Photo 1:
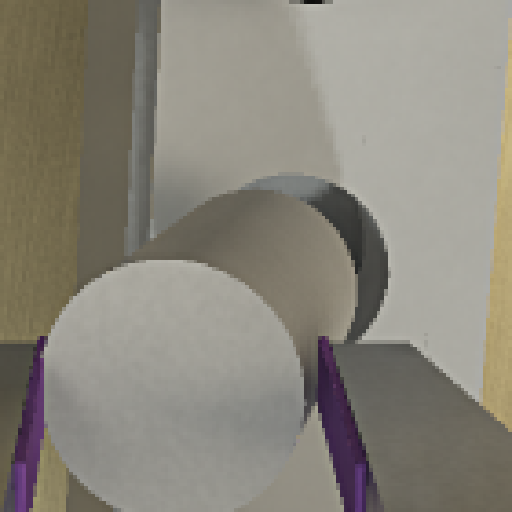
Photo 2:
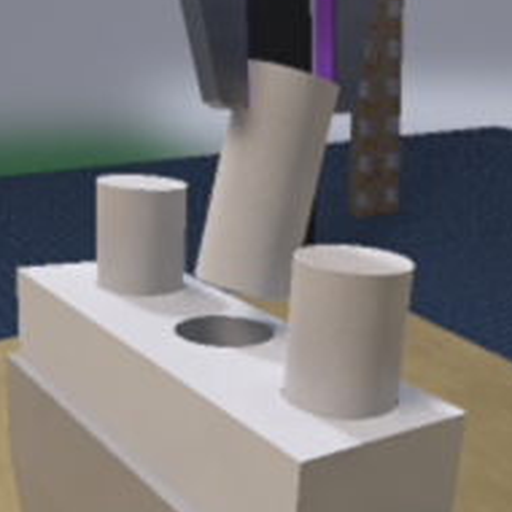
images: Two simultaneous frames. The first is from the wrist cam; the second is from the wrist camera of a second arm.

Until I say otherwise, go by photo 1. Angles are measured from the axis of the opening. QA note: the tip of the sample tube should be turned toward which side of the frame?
Left

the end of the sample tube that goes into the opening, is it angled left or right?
right

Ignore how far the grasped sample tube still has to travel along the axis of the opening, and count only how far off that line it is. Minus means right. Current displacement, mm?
4.5 mm
